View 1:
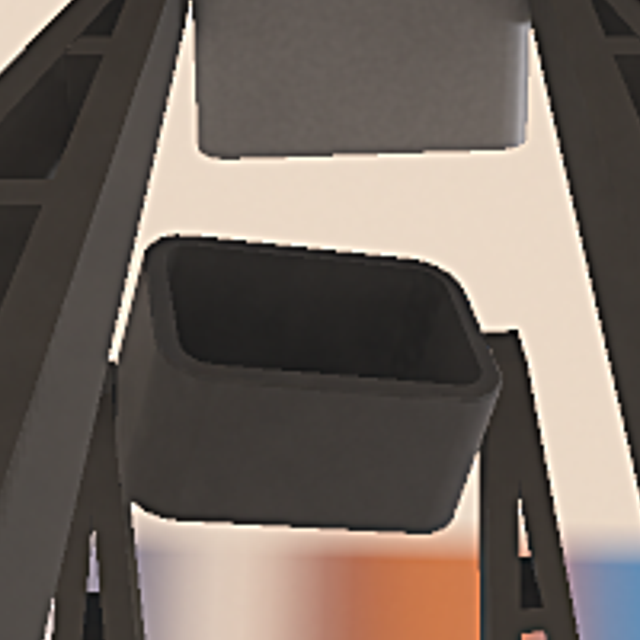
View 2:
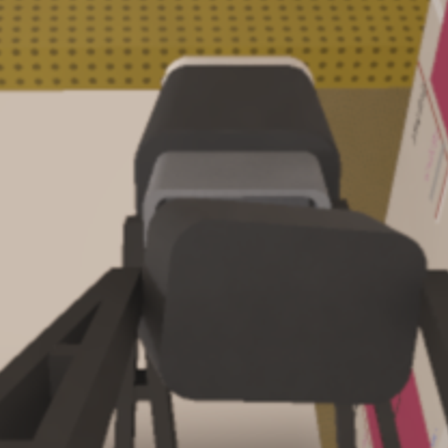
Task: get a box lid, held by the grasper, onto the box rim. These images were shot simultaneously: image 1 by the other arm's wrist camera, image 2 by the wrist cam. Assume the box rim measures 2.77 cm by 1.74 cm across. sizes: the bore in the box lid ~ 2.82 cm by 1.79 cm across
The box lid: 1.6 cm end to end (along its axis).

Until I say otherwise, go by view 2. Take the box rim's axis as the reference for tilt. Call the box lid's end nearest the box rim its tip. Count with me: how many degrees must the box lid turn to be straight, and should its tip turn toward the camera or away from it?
5 degrees, toward the camera.
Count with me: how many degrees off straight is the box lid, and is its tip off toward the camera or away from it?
5 degrees, away from the camera.
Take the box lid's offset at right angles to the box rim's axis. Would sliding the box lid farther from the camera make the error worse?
No
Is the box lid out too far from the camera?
No
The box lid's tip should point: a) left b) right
b
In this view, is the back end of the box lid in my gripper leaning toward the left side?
No
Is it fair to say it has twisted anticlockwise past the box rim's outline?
No
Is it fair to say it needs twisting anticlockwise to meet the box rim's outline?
Yes
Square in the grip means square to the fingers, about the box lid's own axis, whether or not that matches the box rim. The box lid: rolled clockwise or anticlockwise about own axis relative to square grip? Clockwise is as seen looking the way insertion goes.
Clockwise
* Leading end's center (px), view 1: (321, 312)
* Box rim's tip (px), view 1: (357, 112)
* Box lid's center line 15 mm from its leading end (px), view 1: (282, 440)
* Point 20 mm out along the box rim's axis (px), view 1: (358, 313)
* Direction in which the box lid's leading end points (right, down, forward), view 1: [0.25, -0.89, -0.38]
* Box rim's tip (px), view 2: (237, 246)
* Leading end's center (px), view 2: (262, 285)
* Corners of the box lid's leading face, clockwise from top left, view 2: (150, 193), (386, 212), (363, 367), (133, 359)
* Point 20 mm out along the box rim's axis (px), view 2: (237, 291)
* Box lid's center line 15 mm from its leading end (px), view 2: (295, 315)
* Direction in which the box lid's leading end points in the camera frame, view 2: [-0.30, -0.25, 0.92]
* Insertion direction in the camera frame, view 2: [-0.05, -0.35, 0.94]
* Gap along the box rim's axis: 20.4 mm
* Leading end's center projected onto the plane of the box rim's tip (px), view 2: (259, 239)
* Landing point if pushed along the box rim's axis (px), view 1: (319, 109)
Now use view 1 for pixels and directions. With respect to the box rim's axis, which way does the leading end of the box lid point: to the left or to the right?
Right
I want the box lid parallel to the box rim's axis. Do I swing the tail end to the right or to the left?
Right
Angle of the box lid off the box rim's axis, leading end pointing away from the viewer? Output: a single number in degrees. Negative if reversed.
-4
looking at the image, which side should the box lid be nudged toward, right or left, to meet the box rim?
right
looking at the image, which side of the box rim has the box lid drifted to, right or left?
left
